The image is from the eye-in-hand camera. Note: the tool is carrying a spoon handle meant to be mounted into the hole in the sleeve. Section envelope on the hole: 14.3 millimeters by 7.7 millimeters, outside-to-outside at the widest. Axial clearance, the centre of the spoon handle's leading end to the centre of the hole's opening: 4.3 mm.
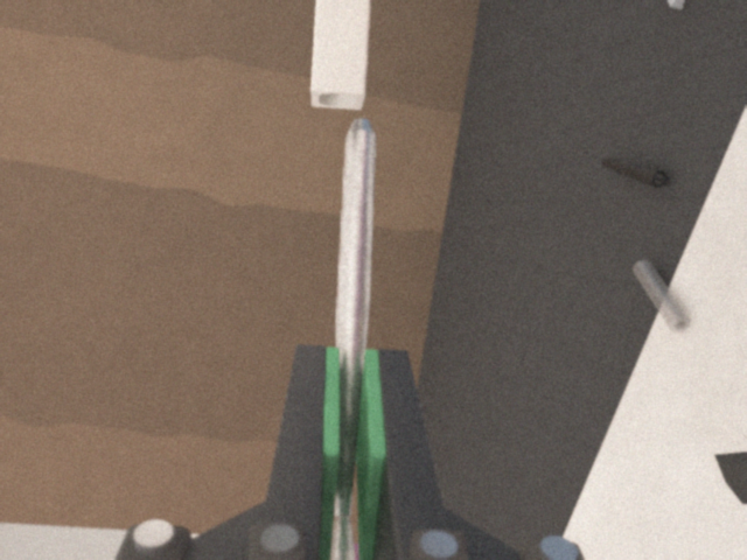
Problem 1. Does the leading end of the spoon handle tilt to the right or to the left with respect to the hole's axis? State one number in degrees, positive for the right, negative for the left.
0
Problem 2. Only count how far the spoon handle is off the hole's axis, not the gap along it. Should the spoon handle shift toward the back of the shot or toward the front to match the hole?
Toward the front
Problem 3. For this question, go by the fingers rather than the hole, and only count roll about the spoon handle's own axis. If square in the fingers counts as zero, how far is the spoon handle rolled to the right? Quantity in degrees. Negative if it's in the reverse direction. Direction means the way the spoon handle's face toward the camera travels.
0
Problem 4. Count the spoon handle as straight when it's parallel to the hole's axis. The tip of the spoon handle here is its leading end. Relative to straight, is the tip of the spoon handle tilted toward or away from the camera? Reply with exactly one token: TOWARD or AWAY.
AWAY
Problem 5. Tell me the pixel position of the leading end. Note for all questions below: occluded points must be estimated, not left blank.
(361, 127)
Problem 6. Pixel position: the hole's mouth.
(337, 100)
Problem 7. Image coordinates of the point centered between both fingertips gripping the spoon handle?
(348, 399)
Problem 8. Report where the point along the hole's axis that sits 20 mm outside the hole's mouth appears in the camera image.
(331, 199)
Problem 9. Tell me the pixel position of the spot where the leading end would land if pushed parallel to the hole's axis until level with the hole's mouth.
(362, 106)
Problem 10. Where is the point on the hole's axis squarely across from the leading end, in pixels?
(336, 122)
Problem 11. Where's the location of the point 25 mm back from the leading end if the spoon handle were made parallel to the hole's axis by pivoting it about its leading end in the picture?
(353, 246)
